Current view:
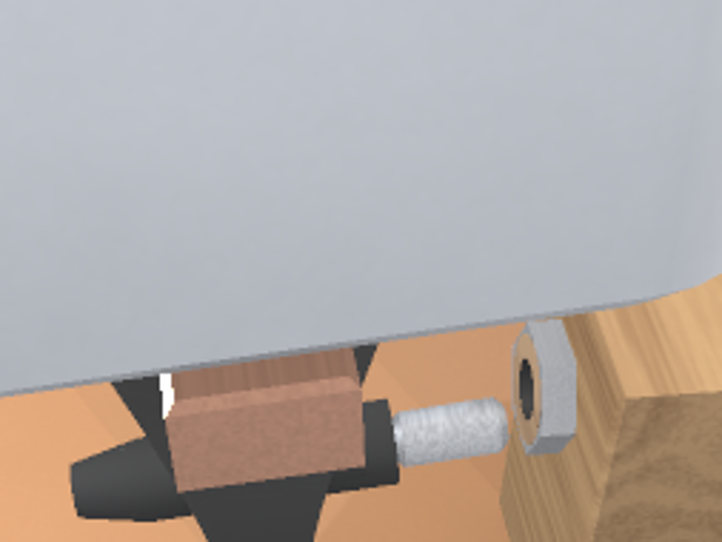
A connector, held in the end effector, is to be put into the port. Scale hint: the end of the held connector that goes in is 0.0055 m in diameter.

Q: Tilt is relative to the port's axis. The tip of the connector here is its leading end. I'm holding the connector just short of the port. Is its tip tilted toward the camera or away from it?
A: Toward the camera.
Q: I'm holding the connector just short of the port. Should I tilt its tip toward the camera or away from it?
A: Away from the camera.
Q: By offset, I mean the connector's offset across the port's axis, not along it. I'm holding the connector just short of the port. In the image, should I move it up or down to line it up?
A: up
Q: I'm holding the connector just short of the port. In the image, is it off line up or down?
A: down
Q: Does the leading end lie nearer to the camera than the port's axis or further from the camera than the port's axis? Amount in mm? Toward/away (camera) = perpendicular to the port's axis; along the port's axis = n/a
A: Further, 1.6 mm
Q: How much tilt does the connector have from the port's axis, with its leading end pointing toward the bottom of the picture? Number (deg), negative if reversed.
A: -5
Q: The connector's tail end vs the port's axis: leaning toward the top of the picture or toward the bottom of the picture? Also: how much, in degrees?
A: Down, 5°
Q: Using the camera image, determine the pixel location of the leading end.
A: (504, 423)
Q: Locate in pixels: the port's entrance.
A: (526, 389)
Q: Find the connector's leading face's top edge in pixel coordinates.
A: (502, 403)
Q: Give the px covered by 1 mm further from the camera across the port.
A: 2.5
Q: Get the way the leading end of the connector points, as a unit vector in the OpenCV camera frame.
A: [0.98, -0.15, -0.10]
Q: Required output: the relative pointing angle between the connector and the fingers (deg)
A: 92°
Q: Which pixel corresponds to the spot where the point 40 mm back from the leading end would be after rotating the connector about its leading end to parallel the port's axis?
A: (97, 453)
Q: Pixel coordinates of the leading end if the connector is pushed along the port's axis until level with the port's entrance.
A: (524, 422)
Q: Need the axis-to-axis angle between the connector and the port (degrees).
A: 7°
